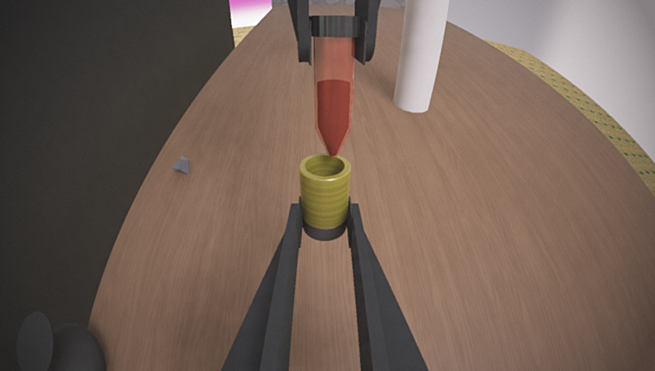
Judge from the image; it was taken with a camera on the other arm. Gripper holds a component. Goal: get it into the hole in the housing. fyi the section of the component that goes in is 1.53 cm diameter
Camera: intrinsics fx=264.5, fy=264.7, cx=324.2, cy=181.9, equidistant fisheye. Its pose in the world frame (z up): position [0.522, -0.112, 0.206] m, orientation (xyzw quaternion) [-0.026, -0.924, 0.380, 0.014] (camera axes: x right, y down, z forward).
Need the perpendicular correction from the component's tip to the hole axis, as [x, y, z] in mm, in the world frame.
[3.9, 4.7, 0.8]
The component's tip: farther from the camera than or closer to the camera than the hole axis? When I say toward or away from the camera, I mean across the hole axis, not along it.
farther
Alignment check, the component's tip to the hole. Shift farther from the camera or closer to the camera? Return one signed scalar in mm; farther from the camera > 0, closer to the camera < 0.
-5.0
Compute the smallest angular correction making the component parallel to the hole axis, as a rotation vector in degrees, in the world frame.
[0, 0, 0]
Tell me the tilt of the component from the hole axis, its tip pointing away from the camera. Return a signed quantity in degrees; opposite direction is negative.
0.0
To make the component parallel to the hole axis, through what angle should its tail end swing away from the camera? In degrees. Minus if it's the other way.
0.0
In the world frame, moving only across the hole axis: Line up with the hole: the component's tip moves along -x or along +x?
+x
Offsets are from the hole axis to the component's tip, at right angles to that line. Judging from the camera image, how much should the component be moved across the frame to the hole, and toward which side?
3.5 mm toward the left
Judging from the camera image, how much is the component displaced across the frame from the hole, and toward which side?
3.5 mm toward the right
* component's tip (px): (332, 155)
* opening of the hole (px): (324, 165)
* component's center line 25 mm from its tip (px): (333, 102)
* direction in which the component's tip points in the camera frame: [0.00, 0.82, 0.58]
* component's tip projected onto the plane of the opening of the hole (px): (332, 159)
